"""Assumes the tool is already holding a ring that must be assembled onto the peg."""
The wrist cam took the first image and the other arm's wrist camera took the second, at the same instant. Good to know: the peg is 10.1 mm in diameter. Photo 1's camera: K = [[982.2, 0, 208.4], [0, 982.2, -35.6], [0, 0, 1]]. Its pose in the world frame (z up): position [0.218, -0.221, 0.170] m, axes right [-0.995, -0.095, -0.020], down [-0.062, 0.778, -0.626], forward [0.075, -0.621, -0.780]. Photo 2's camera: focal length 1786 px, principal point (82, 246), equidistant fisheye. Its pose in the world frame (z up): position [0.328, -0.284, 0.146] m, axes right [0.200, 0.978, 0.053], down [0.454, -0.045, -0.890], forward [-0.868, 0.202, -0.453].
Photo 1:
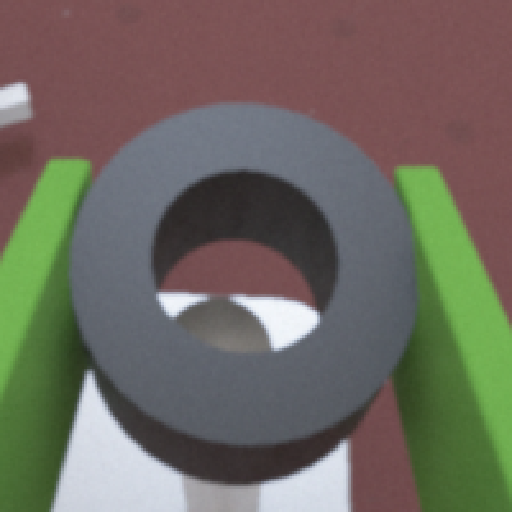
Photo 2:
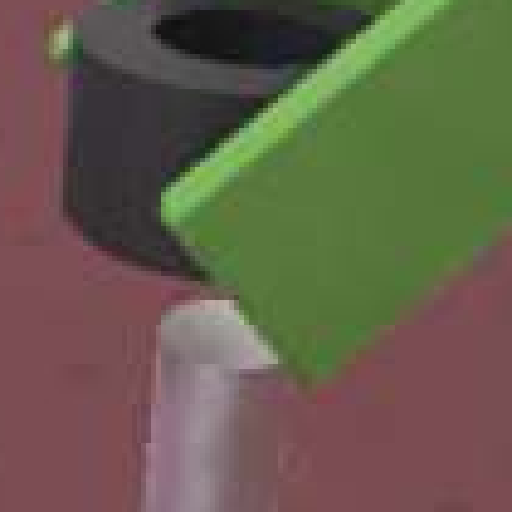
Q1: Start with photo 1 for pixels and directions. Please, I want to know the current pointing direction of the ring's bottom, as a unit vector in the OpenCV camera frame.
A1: [-0.03, 0.62, 0.79]
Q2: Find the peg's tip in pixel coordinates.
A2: (216, 354)
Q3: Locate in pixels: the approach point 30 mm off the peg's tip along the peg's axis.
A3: (209, 202)
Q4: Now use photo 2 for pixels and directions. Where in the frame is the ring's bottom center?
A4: (230, 214)
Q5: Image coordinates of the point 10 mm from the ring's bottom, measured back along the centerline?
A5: (242, 80)
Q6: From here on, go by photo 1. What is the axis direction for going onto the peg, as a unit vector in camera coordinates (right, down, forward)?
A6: [0.02, 0.63, 0.78]
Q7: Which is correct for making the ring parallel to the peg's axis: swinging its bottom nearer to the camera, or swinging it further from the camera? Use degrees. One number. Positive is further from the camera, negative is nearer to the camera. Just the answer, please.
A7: -1
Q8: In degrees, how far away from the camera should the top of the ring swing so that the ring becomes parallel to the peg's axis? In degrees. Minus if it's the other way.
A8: 1
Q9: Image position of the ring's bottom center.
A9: (236, 318)
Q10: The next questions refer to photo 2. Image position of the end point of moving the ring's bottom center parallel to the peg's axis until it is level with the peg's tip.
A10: (219, 322)
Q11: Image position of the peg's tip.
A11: (228, 333)
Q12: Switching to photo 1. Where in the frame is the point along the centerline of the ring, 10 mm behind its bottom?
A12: (242, 272)
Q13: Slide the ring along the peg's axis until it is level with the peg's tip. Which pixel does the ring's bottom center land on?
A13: (235, 353)
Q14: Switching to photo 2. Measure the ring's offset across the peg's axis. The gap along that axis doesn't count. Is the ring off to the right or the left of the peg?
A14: It's off to the left.
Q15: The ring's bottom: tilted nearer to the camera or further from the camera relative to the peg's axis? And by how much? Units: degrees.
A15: 3° nearer
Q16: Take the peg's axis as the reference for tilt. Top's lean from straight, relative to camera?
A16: 3° away from the camera.
